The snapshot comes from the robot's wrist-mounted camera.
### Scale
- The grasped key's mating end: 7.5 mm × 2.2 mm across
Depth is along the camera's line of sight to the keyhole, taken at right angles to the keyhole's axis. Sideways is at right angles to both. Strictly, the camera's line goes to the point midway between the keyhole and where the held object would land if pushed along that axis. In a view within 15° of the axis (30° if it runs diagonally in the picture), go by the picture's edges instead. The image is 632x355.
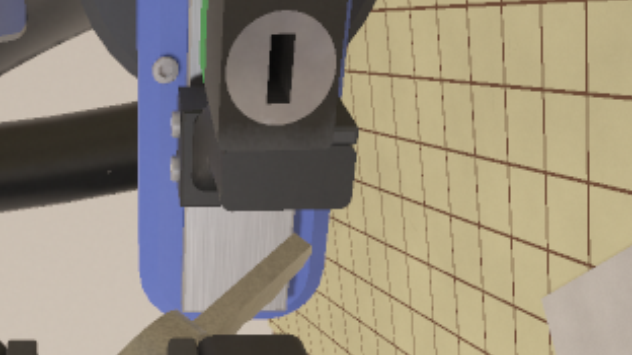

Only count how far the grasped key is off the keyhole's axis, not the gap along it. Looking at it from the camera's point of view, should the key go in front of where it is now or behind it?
front
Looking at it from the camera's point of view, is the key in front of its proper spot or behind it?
behind
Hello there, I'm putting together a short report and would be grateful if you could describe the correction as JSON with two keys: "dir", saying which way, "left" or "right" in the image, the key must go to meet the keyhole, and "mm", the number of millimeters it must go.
{"dir": "right", "mm": 5}
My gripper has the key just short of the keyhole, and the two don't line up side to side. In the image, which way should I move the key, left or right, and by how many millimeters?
Right, 5 mm
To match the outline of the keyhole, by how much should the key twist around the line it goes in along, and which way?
Anticlockwise, 25°.
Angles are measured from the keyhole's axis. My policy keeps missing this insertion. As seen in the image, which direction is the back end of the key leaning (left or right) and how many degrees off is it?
Left, 30 degrees
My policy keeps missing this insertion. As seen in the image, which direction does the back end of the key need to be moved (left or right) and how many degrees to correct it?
Right, 30 degrees
